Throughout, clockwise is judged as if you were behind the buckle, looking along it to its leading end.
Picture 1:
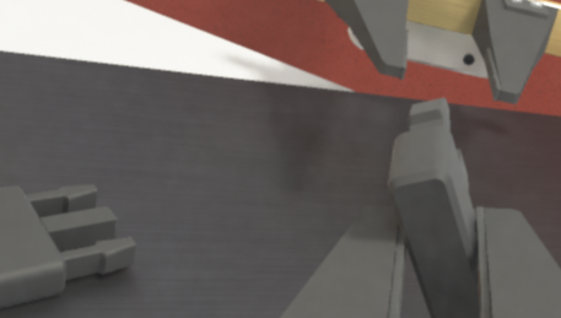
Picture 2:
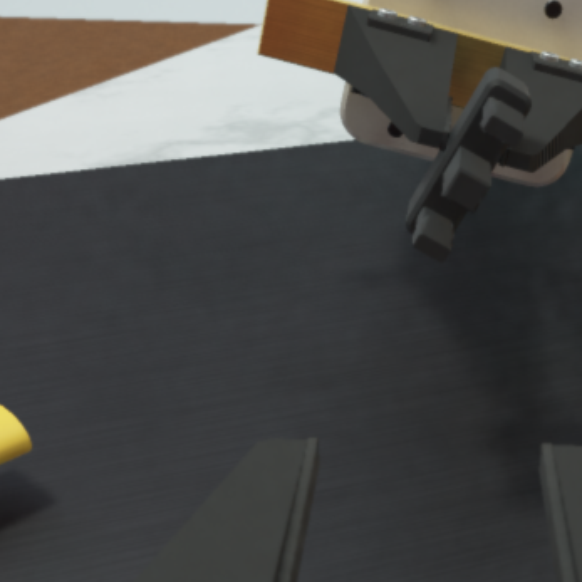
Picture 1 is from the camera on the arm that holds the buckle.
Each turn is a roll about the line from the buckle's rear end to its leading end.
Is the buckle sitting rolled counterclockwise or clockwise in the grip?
counterclockwise
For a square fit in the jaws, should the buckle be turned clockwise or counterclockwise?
clockwise
